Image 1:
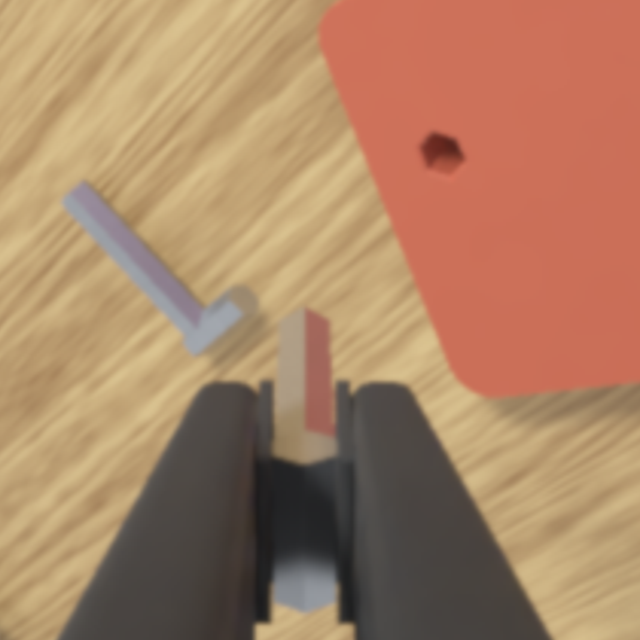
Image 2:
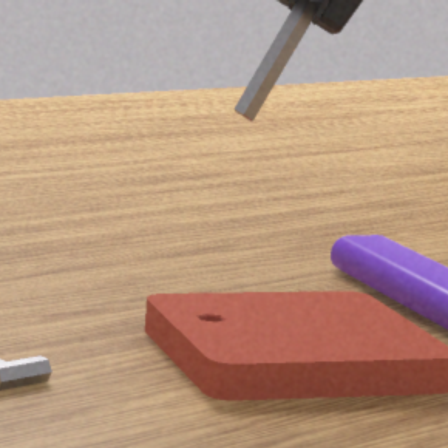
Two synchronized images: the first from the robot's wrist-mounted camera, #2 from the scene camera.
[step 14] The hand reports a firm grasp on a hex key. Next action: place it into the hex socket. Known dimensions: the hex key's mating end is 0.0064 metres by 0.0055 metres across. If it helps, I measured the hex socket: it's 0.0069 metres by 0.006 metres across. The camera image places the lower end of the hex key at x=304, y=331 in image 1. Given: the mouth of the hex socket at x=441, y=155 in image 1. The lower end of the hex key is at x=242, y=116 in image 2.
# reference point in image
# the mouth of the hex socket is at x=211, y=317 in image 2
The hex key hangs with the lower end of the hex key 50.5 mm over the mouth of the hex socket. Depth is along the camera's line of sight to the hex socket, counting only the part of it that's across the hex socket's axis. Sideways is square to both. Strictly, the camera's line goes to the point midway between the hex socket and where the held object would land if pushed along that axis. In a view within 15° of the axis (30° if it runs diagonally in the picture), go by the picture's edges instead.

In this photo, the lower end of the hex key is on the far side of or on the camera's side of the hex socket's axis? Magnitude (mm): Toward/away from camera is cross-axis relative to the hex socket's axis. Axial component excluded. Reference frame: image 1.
Camera's side, 3.5 mm

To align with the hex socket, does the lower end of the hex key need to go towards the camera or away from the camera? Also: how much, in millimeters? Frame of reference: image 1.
Away, 3.5 mm

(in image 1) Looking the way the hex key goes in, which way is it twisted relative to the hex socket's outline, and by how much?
Clockwise, 22°

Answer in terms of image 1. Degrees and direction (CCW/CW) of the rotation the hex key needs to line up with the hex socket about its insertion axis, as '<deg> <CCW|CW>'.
22 CCW

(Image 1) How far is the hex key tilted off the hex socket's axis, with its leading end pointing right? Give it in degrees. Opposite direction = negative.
-15

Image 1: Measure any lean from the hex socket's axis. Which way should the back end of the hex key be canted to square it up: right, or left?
It should be canted left.

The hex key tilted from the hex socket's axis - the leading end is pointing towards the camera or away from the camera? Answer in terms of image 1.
Away

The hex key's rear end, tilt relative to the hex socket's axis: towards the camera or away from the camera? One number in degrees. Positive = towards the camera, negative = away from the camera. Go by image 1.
24
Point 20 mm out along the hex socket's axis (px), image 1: x=384, y=218
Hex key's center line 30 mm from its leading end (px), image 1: x=304, y=461
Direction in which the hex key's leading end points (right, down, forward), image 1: [0.00, -0.31, 0.95]
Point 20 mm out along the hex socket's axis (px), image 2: x=217, y=240
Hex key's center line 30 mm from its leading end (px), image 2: x=308, y=3
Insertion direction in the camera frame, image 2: [-0.05, 0.91, 0.41]
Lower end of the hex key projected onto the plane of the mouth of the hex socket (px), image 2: x=225, y=317
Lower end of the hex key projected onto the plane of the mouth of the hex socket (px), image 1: x=465, y=148
